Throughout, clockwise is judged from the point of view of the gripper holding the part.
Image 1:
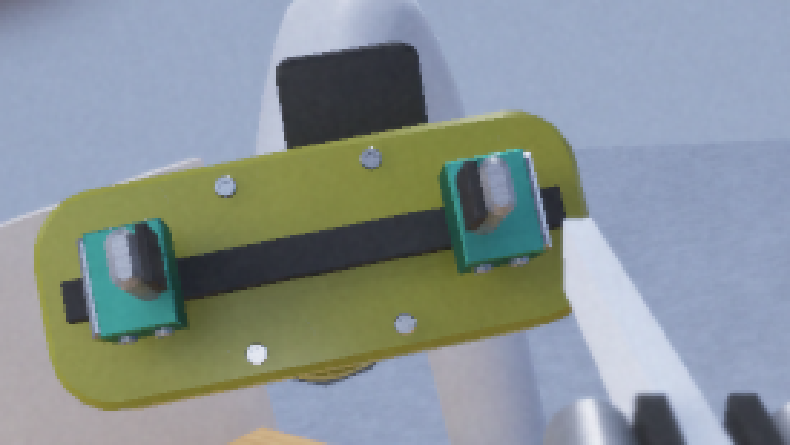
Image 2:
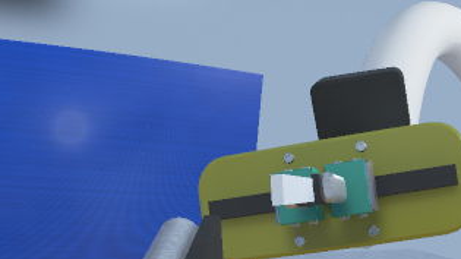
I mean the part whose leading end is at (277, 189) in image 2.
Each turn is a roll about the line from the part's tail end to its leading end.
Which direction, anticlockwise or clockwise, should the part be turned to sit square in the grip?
clockwise
